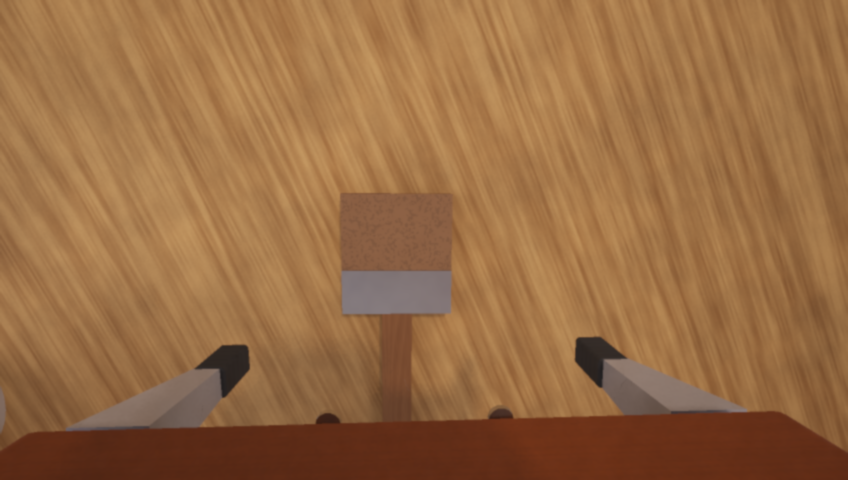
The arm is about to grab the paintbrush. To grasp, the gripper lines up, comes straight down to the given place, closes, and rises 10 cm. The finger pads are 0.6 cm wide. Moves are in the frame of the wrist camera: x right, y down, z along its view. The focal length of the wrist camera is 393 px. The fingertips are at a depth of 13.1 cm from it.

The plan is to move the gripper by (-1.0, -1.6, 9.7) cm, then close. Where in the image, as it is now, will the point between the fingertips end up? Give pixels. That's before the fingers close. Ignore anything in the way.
(401, 277)

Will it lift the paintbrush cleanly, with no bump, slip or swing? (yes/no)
no

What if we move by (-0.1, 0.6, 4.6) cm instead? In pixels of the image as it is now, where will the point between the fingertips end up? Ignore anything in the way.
(413, 337)

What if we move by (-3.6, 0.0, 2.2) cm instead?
(323, 337)

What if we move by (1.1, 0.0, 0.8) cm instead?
(446, 346)

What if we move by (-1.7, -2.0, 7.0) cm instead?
(384, 274)

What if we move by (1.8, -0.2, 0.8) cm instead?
(466, 342)

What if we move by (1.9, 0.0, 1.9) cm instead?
(464, 338)

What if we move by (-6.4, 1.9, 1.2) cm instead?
(237, 397)
